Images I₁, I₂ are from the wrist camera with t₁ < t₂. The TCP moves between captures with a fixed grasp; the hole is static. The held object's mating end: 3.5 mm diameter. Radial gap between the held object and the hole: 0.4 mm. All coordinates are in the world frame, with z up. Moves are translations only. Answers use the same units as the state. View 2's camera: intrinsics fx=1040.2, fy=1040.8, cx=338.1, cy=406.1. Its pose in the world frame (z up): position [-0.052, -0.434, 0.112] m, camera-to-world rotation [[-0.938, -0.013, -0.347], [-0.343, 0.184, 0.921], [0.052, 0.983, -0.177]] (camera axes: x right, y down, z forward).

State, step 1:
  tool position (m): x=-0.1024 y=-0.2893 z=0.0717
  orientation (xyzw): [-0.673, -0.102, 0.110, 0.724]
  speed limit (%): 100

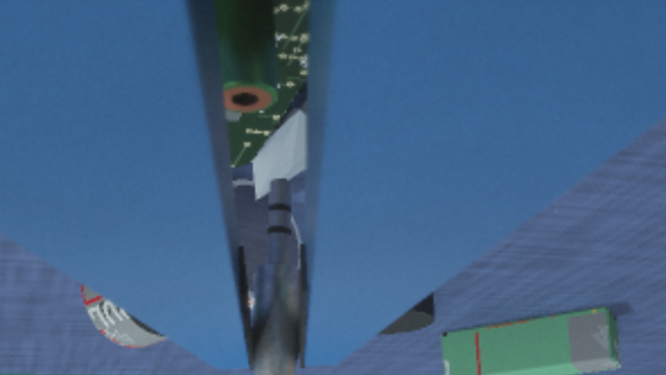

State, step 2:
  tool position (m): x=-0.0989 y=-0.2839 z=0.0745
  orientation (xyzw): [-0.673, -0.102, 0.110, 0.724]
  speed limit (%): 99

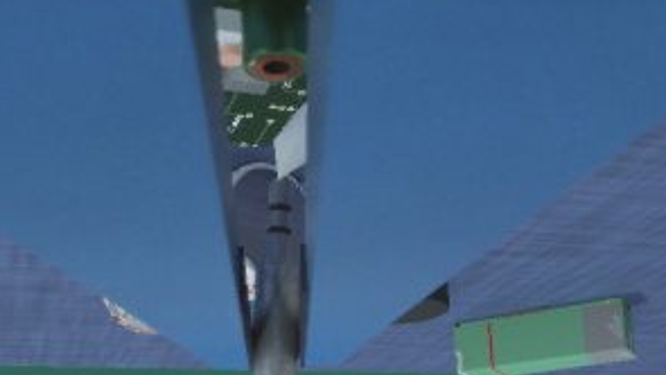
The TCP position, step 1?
x=-0.1024 y=-0.2893 z=0.0717
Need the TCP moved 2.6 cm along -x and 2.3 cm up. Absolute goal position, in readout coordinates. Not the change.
x=-0.1249 y=-0.2839 z=0.0975
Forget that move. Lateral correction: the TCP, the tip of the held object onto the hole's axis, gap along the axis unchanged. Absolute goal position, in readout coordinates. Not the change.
x=-0.0964 y=-0.2919 z=0.0745
